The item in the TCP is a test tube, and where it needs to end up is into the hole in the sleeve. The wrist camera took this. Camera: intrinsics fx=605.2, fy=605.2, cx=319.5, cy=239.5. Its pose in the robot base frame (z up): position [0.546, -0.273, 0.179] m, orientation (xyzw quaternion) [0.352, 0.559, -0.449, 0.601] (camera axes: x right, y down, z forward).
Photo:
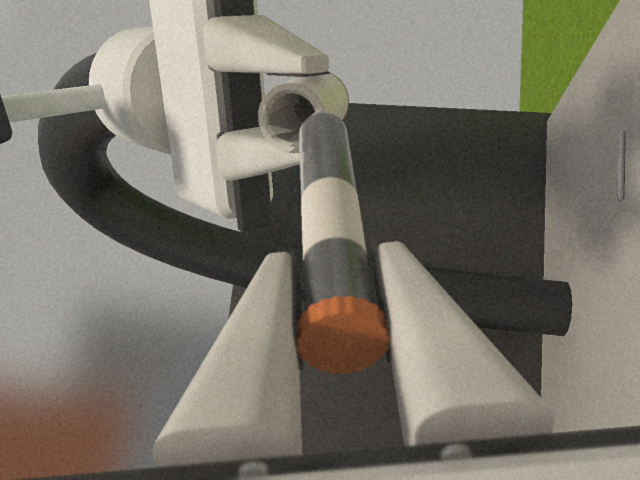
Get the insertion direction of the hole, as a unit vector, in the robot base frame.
[0.00, -1.00, -0.07]

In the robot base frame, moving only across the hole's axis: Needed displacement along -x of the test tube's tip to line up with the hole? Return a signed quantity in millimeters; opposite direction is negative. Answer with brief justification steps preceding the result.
Move right ≈ -12.4 mm, along [-0.03, 0.07, -1.00]
Move down in the image ≈ 2.8 mm, along [1.00, 0.00, -0.03]
x: -12.4 × -0.03 + 2.8 × 1.0 = 3.2 mm
=> -3.2

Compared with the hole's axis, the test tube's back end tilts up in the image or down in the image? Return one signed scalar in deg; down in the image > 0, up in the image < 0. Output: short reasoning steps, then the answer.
Tip at (321, 114)
50 mm back along its center line: (328, 192)
If it were straight, that would be at (285, 140)
The difference has a component of 53.7 px down in the image
At about 3.29 px/mm, that's 53.7 / 3.29 = 16.3 mm
Its back end leans asin(16.3 / 50) = 19° that way, so its tip points up in the image
=> +19

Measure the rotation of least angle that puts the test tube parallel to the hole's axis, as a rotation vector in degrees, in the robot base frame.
[15, -1, 19]

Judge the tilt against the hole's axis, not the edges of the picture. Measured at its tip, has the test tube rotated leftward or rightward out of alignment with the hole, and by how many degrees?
Leftward, 14°

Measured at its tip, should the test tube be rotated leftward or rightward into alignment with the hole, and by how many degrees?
Rightward, 14°

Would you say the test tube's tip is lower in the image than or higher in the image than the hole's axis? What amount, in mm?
2.8 mm higher

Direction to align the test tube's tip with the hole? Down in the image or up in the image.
down

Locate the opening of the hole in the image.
(291, 118)

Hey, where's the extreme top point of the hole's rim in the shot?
(290, 93)

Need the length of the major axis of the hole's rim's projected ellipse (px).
50

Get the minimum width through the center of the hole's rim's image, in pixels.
47

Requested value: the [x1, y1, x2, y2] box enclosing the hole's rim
[267, 93, 315, 143]

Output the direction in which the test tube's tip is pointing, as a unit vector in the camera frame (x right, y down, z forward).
[-0.04, -0.64, 0.77]

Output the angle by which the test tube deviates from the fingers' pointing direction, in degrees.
0

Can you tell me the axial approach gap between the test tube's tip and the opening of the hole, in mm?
4.0

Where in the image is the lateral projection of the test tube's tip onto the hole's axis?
(288, 120)

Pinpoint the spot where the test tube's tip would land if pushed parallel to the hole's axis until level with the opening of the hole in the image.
(323, 112)
